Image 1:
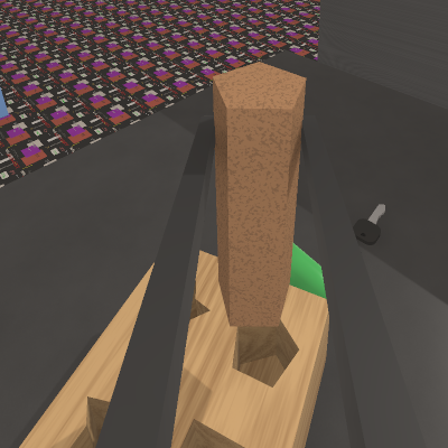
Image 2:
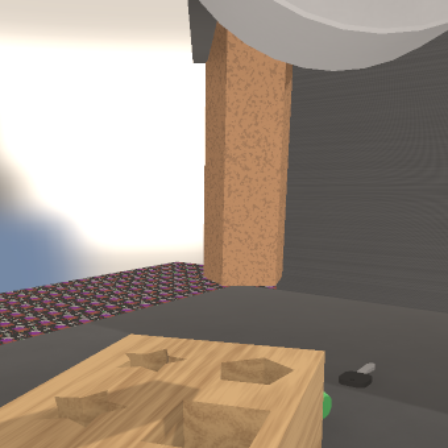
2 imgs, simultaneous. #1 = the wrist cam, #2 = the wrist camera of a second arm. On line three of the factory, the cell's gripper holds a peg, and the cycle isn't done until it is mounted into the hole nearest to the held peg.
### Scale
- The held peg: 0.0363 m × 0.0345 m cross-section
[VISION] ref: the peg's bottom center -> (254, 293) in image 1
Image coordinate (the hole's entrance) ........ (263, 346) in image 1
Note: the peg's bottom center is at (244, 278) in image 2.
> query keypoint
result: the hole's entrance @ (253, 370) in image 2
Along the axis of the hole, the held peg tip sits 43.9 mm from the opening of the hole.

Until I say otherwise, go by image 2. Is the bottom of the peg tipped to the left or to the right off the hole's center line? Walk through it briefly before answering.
Bottom at (244, 278)
50 mm back along its center line: (248, 162)
If it were straight, that would be at (243, 162)
The difference has a component of 4.4 px to the right
At about 2.37 px/mm, that's 4.4 / 2.37 = 1.9 mm
Its top leans asin(1.9 / 50) = 2° that way, so its bottom points to the left
So: left

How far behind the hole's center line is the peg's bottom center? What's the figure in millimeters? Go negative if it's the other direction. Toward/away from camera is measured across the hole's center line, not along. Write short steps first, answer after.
Image 2: bottom at (244, 278), hole at (253, 370)
Image 1: bottom at (254, 293), hole at (263, 346)
Let g be the gap along the axis, d the offset away from image 2's camera, and s the offset to the right in image 2
s ≈ -4.1 mm
In image 2 it looks 40.8 mm out along the axis: 0.94 g + 0.35 d = 40.8
In image 1 it looks 21.0 mm out along the axis: 0.49 g + 0.86 d - 0.11 s = 21.0
Solving: g = 43.8 mm, d = -1.1 mm
So: -1.1

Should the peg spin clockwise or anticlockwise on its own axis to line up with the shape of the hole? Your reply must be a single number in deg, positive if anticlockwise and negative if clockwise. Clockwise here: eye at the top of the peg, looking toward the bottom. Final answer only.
-23
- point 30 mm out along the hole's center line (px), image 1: (263, 310)
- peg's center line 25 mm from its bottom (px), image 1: (255, 258)
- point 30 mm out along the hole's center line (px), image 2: (253, 308)
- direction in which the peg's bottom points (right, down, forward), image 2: [-0.02, 0.96, 0.26]
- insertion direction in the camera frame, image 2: [0.02, 0.97, 0.25]
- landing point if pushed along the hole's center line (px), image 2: (244, 371)
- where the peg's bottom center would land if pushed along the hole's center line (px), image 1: (255, 347)
